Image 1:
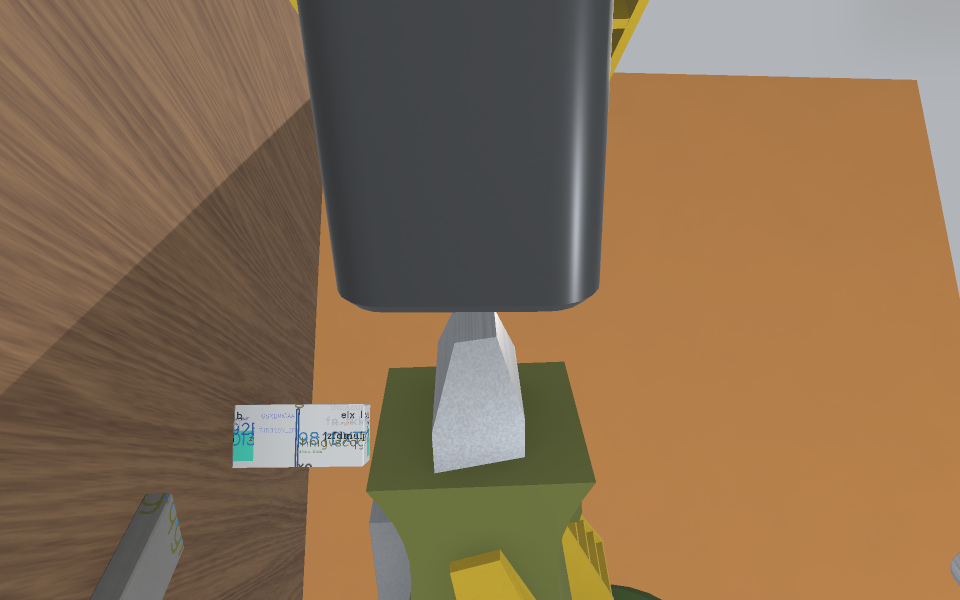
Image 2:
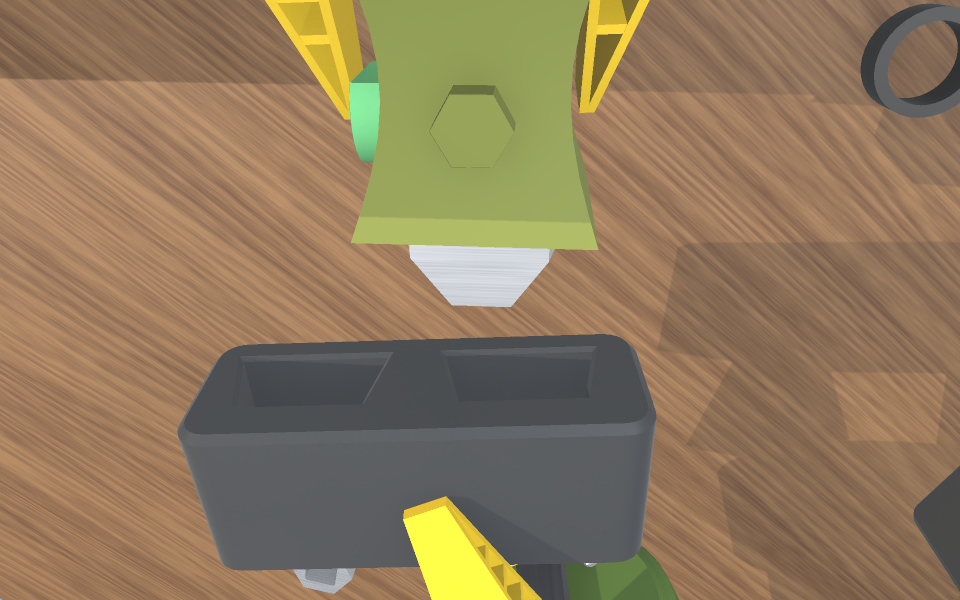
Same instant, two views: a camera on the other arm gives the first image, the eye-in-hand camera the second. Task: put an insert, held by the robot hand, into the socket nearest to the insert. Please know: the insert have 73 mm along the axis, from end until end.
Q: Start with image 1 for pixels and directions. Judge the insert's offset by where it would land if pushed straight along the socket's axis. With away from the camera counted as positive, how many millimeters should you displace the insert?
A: -7.7 mm

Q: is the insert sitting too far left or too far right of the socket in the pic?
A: too far right

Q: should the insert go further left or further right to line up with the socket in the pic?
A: further left

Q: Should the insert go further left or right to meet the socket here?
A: left

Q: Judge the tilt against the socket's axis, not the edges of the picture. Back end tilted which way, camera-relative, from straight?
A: Toward the camera.
